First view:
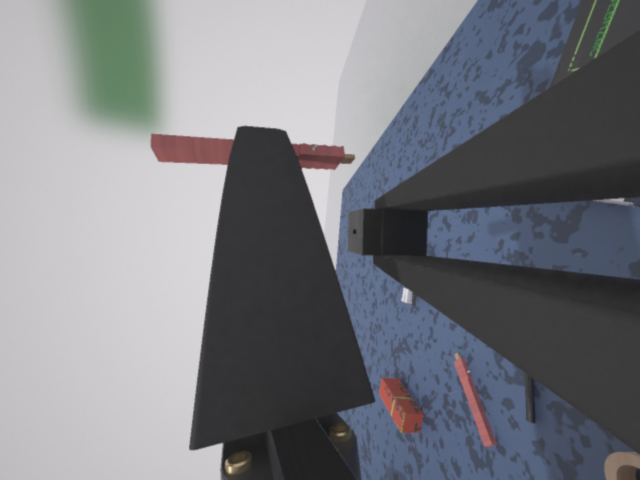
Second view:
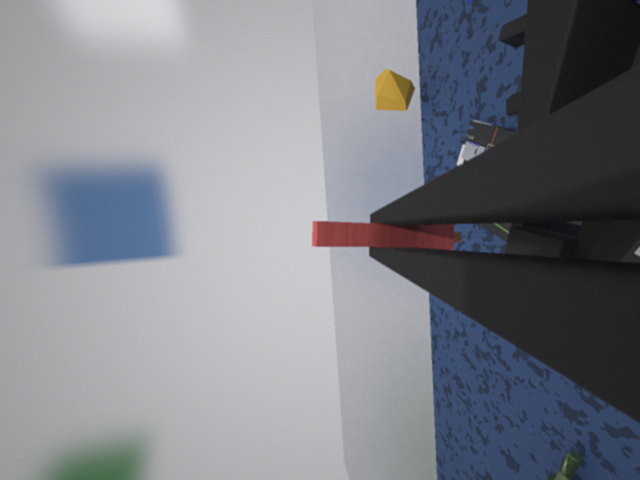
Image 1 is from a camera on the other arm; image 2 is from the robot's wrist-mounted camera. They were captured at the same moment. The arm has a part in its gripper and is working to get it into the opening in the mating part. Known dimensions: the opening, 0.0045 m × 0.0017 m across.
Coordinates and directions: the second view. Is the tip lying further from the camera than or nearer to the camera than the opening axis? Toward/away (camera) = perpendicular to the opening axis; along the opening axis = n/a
Further

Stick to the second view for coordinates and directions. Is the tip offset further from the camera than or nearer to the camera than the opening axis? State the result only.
Further

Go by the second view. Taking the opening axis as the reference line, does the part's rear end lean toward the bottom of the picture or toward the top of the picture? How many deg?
Up, 7 deg

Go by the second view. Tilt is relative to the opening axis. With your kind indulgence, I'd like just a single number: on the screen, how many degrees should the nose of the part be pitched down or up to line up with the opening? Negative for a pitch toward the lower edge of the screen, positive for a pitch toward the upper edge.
+7°

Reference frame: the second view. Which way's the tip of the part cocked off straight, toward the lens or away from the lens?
Away

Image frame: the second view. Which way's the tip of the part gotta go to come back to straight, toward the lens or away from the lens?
Toward

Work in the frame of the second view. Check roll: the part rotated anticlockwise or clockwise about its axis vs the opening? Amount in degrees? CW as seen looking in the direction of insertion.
Anticlockwise, 15 deg

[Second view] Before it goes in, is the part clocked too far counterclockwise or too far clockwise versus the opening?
counterclockwise

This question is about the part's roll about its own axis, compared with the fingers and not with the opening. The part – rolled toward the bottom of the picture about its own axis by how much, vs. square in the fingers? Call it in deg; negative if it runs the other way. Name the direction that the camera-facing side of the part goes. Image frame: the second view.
0

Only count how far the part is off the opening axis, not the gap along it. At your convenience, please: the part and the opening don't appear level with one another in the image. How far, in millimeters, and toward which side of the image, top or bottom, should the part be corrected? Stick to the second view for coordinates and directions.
Toward the bottom, 12 mm

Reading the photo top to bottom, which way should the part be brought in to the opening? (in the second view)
Toward the bottom
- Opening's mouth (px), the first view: (354, 231)
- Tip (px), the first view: (352, 159)
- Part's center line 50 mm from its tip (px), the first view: (202, 151)
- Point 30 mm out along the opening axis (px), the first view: (272, 229)
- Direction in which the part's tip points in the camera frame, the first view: [0.95, -0.04, 0.31]
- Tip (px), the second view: (459, 237)
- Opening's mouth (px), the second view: (527, 261)
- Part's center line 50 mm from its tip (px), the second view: (349, 234)
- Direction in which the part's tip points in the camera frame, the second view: [0.93, 0.01, 0.37]
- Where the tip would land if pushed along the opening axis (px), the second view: (463, 236)
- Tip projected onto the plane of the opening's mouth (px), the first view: (357, 159)

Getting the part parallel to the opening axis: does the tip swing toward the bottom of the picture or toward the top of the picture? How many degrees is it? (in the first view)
Down, 2 deg

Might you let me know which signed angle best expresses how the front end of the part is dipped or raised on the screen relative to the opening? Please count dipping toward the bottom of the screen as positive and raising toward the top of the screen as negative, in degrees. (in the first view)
-2°
